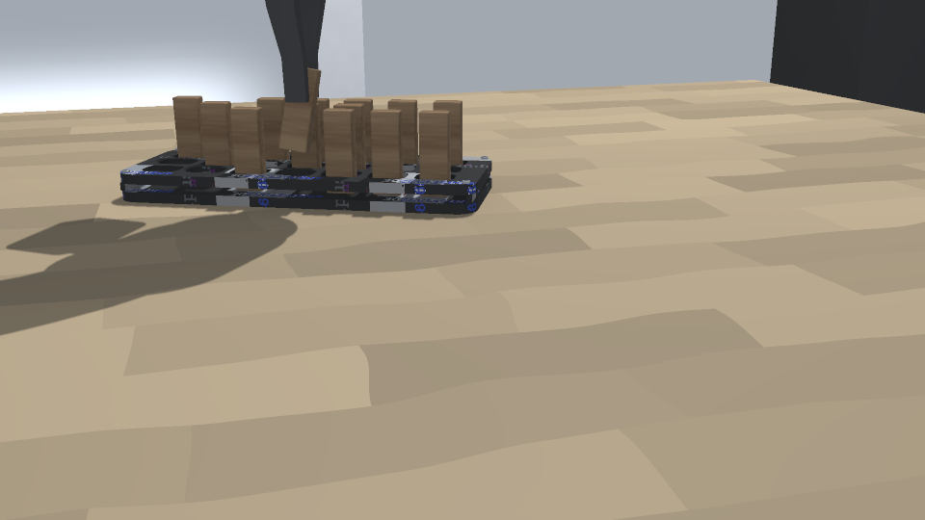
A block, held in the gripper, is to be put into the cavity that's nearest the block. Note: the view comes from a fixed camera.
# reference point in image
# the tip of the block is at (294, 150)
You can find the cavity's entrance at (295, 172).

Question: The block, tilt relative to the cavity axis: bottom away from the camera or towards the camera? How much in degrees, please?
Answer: 6° towards
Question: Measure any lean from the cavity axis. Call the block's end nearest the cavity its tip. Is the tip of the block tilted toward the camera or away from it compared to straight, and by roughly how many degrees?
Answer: Toward the camera, 6°
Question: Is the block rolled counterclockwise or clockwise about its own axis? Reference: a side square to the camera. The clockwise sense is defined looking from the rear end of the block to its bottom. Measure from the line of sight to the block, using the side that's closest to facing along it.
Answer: Clockwise
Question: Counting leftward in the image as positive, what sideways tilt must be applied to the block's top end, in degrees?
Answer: 11°
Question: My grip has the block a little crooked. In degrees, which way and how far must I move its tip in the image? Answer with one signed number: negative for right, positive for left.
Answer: -11°
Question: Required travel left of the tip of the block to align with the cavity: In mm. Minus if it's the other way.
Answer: -0.1
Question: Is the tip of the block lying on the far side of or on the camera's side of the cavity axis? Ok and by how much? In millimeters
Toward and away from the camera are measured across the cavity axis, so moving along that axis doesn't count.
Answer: Hard to tell from this view: somewhere between 2.0 mm to the camera's side and 10.0 mm to the far side. A closer look or another angle would help.
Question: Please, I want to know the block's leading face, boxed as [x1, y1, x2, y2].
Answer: [279, 148, 309, 153]
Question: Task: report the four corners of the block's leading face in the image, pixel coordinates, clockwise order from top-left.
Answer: (279, 148), (283, 148), (309, 152), (304, 153)
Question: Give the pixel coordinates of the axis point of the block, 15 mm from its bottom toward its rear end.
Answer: (297, 124)
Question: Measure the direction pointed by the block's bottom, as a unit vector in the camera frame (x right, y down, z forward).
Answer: [-0.17, 0.97, 0.17]
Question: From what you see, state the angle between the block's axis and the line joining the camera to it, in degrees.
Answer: 85
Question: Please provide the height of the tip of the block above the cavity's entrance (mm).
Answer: 12.7
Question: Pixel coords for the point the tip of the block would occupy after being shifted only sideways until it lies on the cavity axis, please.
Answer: (294, 150)
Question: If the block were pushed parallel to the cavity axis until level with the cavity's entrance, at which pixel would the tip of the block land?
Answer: (295, 172)
